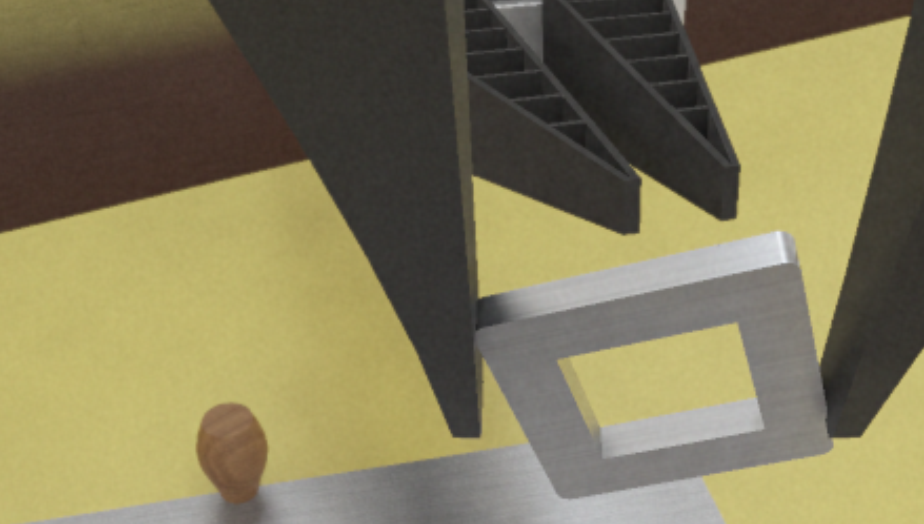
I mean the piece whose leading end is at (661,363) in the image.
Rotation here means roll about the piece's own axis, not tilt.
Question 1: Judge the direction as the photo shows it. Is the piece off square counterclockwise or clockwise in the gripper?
Counterclockwise

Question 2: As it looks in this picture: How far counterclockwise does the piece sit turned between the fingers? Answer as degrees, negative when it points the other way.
17

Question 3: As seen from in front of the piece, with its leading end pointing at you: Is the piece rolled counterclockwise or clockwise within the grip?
Clockwise

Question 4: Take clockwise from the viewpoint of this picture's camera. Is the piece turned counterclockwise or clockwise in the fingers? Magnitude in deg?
17 degrees counterclockwise
